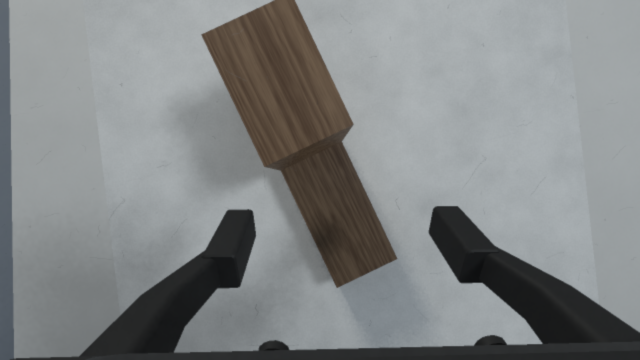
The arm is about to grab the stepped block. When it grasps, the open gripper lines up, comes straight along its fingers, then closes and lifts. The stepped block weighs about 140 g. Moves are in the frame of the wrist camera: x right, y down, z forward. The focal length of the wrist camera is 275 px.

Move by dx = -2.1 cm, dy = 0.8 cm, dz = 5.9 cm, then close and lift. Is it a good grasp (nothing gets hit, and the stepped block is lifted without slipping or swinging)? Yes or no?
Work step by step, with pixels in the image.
Open fingertips: [242, 221] and [354, 219]
Their height above the table: 1.8 cm
Way in: a finger hits the stepped block at [368, 228].
Answer: No

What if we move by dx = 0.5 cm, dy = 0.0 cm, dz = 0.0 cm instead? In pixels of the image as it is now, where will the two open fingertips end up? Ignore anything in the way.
[269, 223] and [443, 220]

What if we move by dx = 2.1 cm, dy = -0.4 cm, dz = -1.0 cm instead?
[309, 216] and [501, 213]

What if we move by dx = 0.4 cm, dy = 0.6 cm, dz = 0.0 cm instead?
[266, 239] and [441, 236]

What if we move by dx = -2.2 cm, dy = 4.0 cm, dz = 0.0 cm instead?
[196, 328] and [371, 324]
